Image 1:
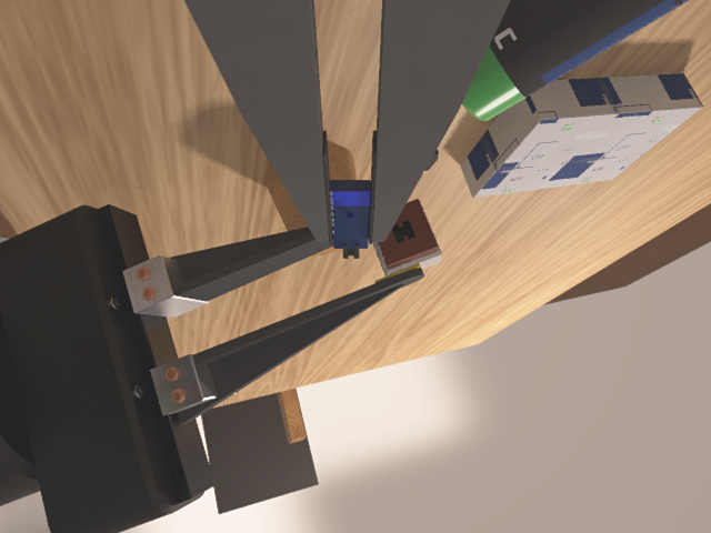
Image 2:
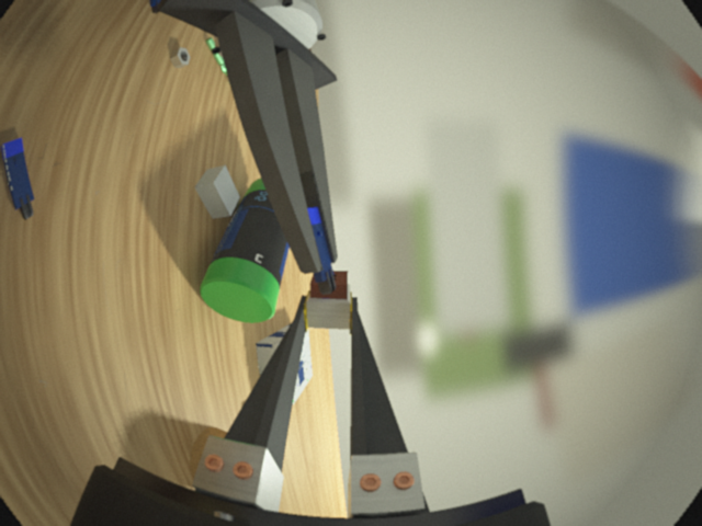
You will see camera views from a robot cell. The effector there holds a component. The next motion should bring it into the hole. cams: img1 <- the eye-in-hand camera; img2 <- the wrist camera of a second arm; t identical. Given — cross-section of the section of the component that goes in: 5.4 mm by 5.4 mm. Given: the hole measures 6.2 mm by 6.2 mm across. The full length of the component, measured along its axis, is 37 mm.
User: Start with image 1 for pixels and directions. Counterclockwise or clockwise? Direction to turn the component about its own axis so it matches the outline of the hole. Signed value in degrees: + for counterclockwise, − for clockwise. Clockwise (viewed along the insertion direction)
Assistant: 19

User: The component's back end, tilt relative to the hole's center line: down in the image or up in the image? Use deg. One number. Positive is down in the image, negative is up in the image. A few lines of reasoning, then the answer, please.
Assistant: Tip at [351, 253]
30 mm back along its center line: [350, 199]
If it were straight, that would be at [340, 230]
The difference has a component of 32.5 px up in the image
At about 3.4 px/mm, that's 32.5 / 3.4 = 9.6 mm
Its back end leans asin(9.6 / 30) = 19° that way, so its tip points down in the image
Answer: -19

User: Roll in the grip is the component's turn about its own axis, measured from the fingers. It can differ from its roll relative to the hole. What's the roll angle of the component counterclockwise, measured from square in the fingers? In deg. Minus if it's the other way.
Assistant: 0

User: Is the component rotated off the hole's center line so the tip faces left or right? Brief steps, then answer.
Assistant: Tip at [351, 253]
30 mm back along its center line: [350, 199]
If it were straight, that would be at [340, 230]
The difference has a component of 9.1 px right
At about 3.52 px/mm, that's 9.1 / 3.52 = 2.6 mm
Its back end leans asin(2.6 / 30) = 5° that way, so its tip points left
Answer: left

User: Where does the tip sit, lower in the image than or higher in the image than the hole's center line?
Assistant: lower

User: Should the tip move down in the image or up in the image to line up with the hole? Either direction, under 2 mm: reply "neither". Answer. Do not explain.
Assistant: up

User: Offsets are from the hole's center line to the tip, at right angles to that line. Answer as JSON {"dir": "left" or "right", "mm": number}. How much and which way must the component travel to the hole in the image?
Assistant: {"dir": "right", "mm": 17.5}

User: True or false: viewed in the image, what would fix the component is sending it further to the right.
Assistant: True
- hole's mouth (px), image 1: [403, 231]
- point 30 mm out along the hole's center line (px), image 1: [402, 204]
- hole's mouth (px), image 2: [329, 277]
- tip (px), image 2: [328, 292]
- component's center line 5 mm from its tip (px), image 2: [326, 281]
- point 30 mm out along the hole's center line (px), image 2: [330, 217]
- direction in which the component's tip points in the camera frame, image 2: [0.24, 0.96, 0.13]
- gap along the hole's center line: 0.9 mm
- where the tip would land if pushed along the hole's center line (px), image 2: [328, 294]
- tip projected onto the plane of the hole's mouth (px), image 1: [351, 254]
